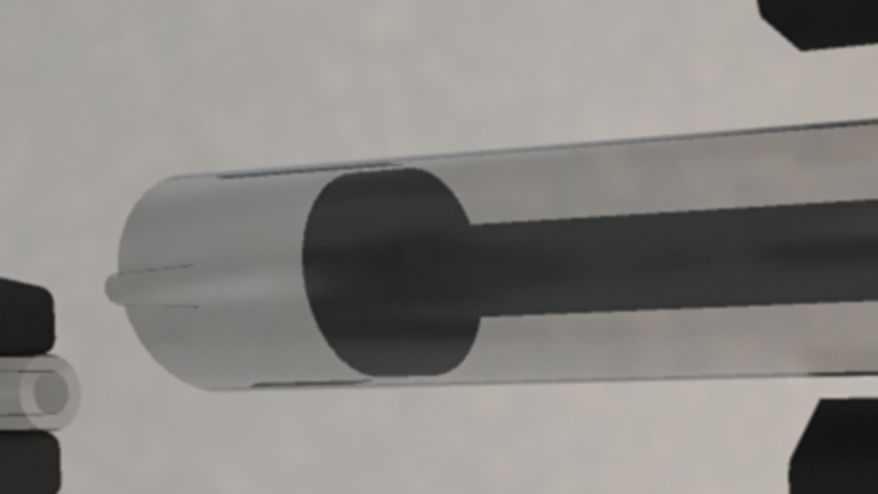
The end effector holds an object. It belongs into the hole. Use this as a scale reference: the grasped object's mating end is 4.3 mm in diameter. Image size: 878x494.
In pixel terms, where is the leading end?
(120, 289)

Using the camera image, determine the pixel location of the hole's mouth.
(51, 392)

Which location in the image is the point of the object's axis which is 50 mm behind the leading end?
(561, 266)

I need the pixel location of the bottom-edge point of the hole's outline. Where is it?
(53, 414)

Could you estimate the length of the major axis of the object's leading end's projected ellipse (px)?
34 px

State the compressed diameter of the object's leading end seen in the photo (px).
29 px

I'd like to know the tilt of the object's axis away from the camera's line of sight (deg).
42°

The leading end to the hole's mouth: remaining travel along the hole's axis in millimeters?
6.6 mm

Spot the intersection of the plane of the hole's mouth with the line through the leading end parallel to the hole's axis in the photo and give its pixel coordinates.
(55, 290)

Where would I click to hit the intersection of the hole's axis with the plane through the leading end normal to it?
(117, 391)

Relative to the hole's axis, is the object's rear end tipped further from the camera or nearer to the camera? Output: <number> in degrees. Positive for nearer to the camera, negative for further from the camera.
14

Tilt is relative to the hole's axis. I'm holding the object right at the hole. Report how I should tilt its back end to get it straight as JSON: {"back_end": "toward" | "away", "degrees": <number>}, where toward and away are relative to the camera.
{"back_end": "away", "degrees": 14}

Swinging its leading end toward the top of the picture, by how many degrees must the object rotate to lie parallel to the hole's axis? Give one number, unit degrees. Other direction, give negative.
1

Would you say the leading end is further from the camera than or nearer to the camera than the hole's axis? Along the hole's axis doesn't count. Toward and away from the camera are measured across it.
Further

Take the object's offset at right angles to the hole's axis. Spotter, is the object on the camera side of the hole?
No
